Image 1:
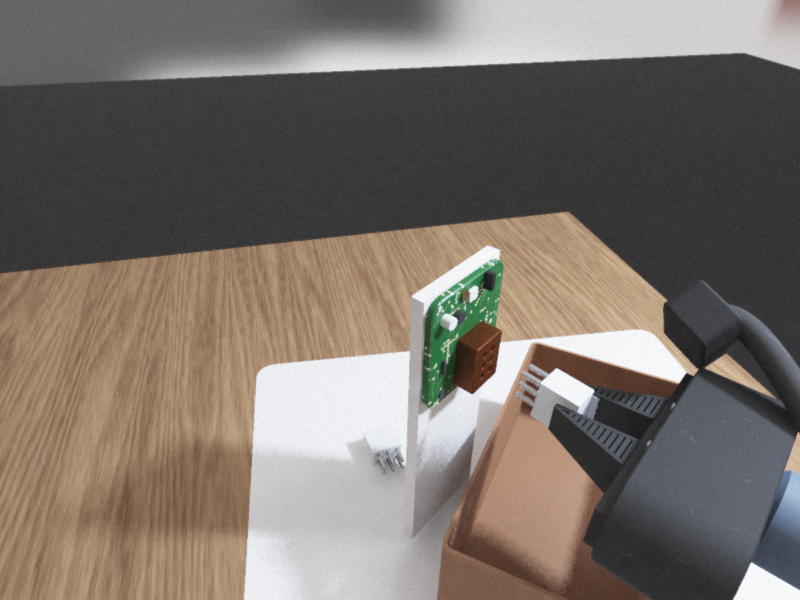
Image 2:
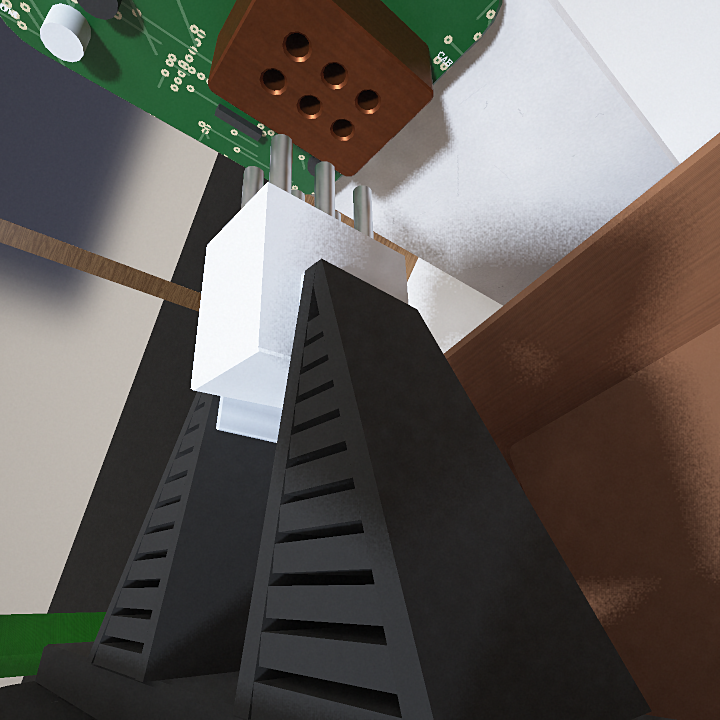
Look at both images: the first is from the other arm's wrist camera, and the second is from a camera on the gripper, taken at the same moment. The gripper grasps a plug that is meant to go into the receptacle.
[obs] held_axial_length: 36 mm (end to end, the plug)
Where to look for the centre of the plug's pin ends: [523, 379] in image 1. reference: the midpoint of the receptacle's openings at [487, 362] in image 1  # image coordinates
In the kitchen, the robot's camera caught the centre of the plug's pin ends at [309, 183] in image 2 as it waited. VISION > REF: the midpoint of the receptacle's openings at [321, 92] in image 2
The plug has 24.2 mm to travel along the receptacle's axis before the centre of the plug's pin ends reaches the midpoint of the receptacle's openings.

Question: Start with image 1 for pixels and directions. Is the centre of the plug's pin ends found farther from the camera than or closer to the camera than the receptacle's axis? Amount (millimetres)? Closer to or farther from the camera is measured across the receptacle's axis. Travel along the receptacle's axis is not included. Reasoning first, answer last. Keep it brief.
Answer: Image 1: tip at [523, 379], receptacle at [487, 362]
Image 2: tip at [309, 183], receptacle at [321, 92]
Let g be the gap along the axis, d the offset away from image 1's camera, and s the offset downward in image 1
s ≈ -0.9 mm
In image 1 it looks 22.2 mm out along the axis: 0.93 g + 0.36 d = 22.2
In image 2 it looks -1.2 mm across the axis (right is positive): 0.97 d + 0.23 s = -1.2
Solving: g = 24.3 mm, d = -1.0 mm
So: 1.0 mm closer
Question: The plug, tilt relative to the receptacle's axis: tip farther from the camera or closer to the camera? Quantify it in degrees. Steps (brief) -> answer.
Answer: If it were straight, the plug would be seen about 73° from end-on
It's seen about 74° from end-on
Its back end leans 74 - 73 = 1° farther from the camera, so its tip points closer to the camera
So: 1 degree closer
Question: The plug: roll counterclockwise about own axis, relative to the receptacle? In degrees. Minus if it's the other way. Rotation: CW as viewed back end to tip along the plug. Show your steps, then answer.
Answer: Across its tip, its midline runs from [519, 391] to [526, 367]
Matched to the receptacle, that would run from [520, 390] to [526, 368]
So it's rolled about 2° clockwise
So: -2
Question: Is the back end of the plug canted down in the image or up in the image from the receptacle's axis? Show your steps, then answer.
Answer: Tip at [523, 379]
30 mm back along its center line: [570, 408]
If it were straight, that would be at [571, 405]
The difference has a component of 3.7 px down in the image
At about 1.85 px/mm, that's 3.7 / 1.85 = 2.0 mm
Its back end leans asin(2.0 / 30) = 4° that way, so its tip points up in the image
So: down
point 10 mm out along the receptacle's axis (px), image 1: [501, 370]
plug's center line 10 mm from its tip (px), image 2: [308, 233]
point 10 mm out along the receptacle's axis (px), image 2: [319, 128]
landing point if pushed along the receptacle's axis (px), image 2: [315, 87]
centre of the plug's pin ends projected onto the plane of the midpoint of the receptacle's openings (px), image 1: [487, 361]
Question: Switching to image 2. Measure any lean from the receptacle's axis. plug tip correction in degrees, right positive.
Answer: 2
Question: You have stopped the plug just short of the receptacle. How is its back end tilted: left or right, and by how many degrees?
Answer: Right, 2°
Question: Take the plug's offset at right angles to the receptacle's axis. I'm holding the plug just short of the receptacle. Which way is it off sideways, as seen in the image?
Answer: Left.
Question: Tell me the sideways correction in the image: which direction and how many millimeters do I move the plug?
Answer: Right, 1.2 mm
